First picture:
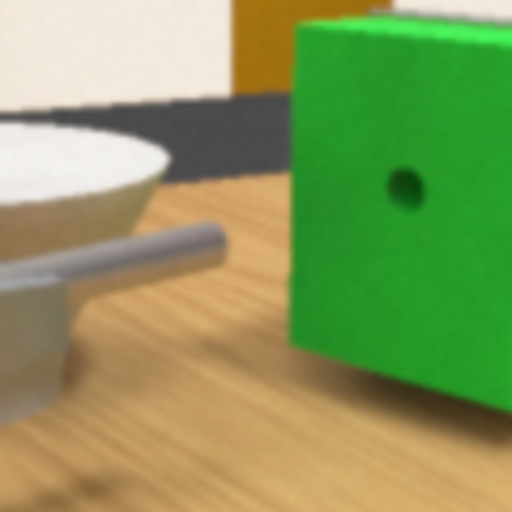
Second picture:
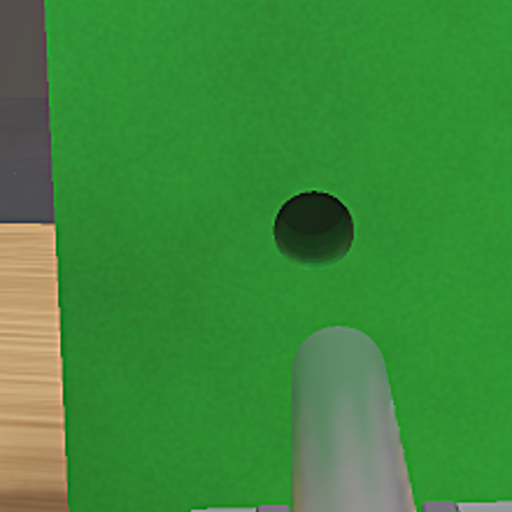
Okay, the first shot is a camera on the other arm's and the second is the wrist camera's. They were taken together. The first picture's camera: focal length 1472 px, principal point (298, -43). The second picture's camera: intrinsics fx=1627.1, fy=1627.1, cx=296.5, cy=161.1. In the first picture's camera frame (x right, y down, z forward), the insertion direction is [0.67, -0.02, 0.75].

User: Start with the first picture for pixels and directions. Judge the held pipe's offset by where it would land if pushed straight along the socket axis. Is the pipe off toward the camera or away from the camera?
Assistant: toward the camera
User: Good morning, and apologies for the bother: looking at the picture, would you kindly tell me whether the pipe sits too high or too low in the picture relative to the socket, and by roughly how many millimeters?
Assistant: Too low, by 2 mm
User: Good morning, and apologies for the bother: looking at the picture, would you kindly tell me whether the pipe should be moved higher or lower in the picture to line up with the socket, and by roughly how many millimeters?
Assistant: Higher, by 2 mm
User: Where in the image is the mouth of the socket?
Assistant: (405, 190)
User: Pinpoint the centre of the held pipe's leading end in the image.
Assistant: (212, 244)
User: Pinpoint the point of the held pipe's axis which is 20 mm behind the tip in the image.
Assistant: (118, 266)
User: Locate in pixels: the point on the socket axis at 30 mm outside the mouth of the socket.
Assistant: (300, 213)
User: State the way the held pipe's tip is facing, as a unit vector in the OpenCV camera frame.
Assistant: [0.67, -0.02, 0.75]
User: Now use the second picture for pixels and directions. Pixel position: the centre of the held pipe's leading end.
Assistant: (338, 372)
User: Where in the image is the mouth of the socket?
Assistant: (313, 230)
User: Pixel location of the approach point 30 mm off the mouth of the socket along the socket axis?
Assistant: (318, 291)
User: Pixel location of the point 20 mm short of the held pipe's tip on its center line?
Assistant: (346, 452)
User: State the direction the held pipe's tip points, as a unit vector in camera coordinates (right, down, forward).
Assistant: [0.00, -0.15, 0.99]
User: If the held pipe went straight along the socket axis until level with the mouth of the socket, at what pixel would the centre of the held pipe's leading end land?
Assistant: (325, 243)
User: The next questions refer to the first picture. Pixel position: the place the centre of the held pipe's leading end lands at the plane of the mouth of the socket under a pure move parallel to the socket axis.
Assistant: (410, 199)
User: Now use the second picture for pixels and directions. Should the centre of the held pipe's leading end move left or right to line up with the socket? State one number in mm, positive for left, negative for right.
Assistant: 1
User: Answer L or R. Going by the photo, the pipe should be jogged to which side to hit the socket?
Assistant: L
